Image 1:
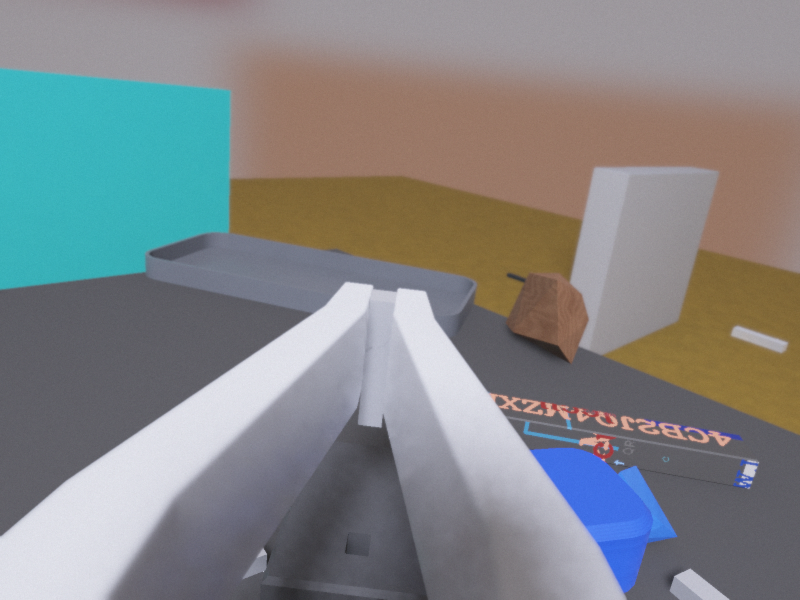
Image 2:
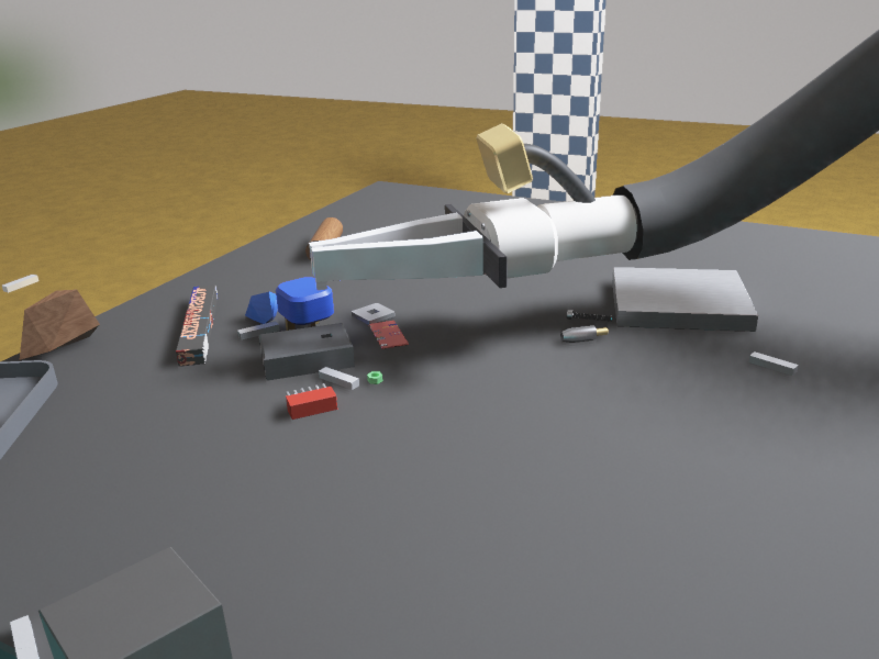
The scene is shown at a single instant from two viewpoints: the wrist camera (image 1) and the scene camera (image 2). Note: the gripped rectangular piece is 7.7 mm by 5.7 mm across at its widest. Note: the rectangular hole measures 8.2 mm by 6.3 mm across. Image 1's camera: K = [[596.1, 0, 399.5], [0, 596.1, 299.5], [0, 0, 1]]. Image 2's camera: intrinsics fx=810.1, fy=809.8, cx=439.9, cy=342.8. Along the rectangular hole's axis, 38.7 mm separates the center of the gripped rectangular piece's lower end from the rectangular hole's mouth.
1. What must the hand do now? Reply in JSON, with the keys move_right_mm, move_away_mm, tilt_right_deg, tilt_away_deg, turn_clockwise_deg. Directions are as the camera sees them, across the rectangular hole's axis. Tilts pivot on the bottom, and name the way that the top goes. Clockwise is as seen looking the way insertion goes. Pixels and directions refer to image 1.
{"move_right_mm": 0.1, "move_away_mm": -0.2, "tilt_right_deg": 0, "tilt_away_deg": 0, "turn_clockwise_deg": 0}
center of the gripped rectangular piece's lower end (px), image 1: (370, 417)
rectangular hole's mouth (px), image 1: (358, 543)
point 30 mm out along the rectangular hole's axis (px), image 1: (368, 448)
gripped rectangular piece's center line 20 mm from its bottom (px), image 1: (378, 344)
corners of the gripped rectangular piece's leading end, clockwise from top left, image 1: (361, 408), (383, 411), (381, 427), (357, 424)
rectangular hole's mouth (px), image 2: (326, 335)
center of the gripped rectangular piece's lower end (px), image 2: (321, 288)
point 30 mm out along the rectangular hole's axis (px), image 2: (322, 299)
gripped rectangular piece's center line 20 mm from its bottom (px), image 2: (319, 263)
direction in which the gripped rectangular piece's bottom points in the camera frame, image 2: [0.03, 0.90, 0.44]
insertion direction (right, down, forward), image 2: [0.03, 0.90, 0.44]
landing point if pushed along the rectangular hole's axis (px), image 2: (326, 336)
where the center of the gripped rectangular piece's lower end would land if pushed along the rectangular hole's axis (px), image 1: (357, 543)
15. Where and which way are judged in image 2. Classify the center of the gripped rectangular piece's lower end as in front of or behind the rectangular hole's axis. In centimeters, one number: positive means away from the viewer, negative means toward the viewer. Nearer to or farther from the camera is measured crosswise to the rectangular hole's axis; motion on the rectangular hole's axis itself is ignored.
0.0
